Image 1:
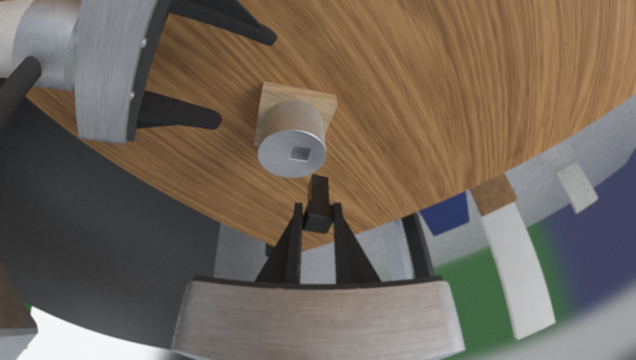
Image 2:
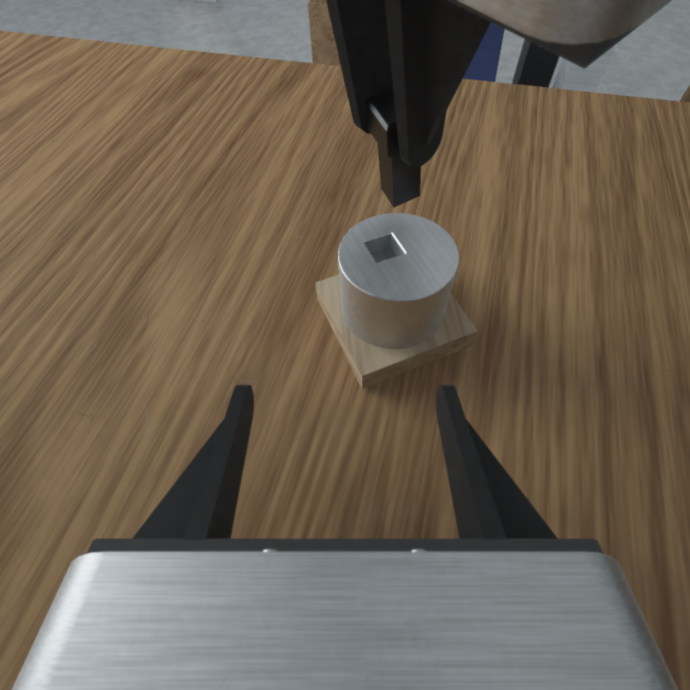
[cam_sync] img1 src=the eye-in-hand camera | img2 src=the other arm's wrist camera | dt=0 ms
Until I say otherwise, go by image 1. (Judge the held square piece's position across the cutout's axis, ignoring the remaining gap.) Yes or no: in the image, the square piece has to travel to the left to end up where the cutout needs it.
Yes

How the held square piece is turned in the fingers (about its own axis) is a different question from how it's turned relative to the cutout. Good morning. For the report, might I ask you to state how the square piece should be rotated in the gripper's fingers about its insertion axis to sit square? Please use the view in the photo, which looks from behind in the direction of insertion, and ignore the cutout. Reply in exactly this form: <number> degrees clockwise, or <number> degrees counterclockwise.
16 degrees counterclockwise

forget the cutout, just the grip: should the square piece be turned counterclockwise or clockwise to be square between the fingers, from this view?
counterclockwise

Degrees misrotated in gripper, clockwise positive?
+16°

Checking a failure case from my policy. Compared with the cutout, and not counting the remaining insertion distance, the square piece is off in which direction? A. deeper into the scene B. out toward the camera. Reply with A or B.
A

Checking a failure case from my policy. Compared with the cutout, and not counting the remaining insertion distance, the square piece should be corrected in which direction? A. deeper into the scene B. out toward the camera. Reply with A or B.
B

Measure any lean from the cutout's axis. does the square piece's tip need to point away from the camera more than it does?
no

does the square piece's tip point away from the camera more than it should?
yes

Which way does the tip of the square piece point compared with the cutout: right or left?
Right

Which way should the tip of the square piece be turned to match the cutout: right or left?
Left
